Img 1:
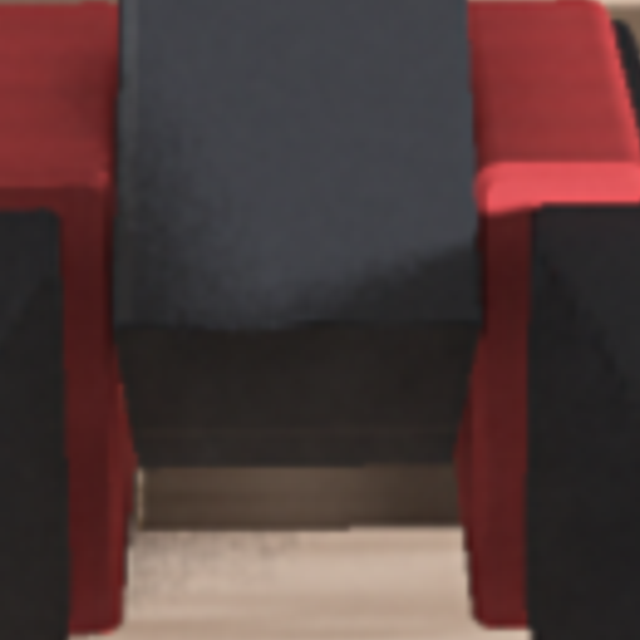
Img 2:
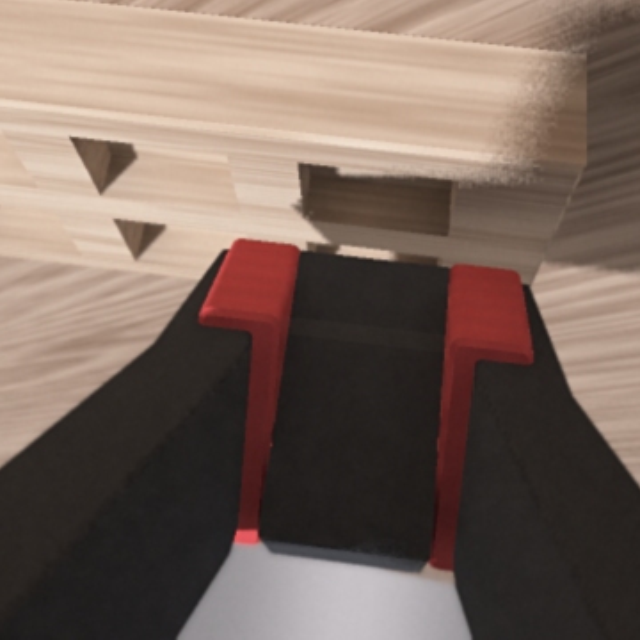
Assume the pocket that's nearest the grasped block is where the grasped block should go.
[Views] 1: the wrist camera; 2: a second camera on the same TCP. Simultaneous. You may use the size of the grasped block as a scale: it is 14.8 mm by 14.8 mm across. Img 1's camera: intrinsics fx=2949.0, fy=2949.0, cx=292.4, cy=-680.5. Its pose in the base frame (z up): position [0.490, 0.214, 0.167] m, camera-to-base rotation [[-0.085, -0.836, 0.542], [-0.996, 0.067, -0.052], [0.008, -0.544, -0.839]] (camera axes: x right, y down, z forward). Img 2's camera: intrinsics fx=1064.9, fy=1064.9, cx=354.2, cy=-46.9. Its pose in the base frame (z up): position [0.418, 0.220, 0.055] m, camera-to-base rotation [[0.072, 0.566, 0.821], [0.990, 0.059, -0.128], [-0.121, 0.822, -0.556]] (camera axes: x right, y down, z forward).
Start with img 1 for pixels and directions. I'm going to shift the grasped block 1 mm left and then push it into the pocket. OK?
No. That move goes the wrong way. Move the grasped block 1 mm right. Then push it straight in.
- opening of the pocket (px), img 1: (303, 357)
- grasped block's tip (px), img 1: (292, 308)
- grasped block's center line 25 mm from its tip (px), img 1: (294, 144)
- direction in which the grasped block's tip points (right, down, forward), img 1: [0.00, 0.55, 0.84]
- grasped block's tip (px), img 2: (373, 280)
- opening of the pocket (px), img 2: (376, 201)
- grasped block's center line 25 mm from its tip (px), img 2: (344, 555)
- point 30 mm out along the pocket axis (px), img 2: (340, 512)
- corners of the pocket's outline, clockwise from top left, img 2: (297, 162), (459, 180), (447, 236), (303, 219)
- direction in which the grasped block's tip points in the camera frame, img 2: [0.12, -0.83, 0.55]
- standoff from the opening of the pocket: 8 mm
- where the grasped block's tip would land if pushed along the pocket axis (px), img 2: (382, 203)
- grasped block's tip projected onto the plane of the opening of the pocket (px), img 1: (291, 351)
